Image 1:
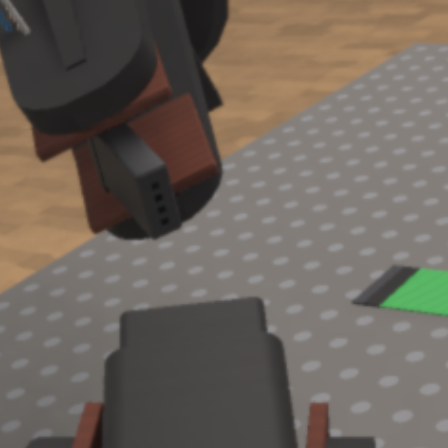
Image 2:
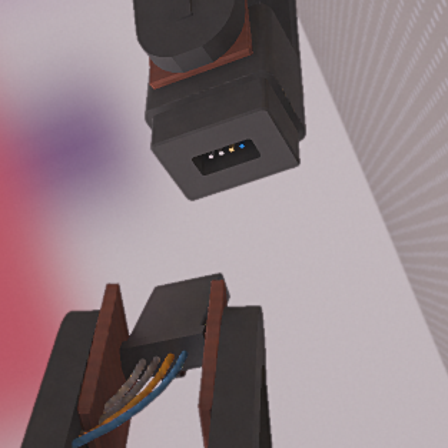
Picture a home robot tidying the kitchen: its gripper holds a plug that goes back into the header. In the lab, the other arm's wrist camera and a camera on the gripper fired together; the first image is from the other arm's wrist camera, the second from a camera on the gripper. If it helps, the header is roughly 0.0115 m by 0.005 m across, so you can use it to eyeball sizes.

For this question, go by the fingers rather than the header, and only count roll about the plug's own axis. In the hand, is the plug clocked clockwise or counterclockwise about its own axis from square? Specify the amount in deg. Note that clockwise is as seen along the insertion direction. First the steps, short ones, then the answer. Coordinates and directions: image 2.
Across its tip, its midline runs from (158, 298) to (227, 284)
Square in the fingers, that would run from (156, 290) to (228, 292)
So it's rolled about 14° counterclockwise
=> Counterclockwise, 14°
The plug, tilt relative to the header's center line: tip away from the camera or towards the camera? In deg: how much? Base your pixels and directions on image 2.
Away, 22°
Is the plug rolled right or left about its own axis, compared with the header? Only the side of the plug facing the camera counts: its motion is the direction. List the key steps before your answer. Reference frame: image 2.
Across its tip, its midline runs from (158, 298) to (227, 284)
Matched to the header, that would run from (159, 301) to (225, 281)
So it's rolled about 5° right
=> Right
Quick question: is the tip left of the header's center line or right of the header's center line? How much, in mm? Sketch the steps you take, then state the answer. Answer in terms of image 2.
Tip at (192, 291), header at (226, 157)
Gap along the axis ≈ 30.4 mm
Pushed straight in, it lands at (198, 149)
Its miss has a component of 28.4 px left
Scale that way ≈ 5.79 px/mm
Offset = 28.4 / 5.79 = 4.9 mm
=> Left, 4.9 mm
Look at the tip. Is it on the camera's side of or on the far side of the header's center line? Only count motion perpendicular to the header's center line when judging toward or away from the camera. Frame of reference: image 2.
Camera's side
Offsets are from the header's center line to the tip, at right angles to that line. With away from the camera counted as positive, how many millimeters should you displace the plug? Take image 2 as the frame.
1.7 mm
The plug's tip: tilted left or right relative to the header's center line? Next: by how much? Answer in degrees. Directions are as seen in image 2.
Right, 11°
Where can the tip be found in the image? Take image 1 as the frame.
(160, 203)
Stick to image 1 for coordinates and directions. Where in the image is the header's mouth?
(201, 375)
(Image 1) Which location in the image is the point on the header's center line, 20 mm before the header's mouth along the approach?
(194, 270)
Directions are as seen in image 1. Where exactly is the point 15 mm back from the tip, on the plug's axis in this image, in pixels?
(113, 152)
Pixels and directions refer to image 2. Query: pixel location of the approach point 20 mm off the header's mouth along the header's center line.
(225, 245)
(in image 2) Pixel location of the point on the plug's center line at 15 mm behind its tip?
(168, 347)
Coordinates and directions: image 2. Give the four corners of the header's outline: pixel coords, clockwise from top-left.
(190, 158), (250, 137), (262, 156), (202, 176)
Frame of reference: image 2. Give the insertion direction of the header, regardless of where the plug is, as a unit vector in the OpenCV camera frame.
[-0.06, -0.66, 0.75]
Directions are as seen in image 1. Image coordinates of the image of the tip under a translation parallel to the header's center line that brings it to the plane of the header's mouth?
(164, 356)
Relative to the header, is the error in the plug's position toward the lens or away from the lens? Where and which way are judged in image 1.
Toward the lens
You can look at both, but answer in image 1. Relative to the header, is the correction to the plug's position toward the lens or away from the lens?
Away from the lens
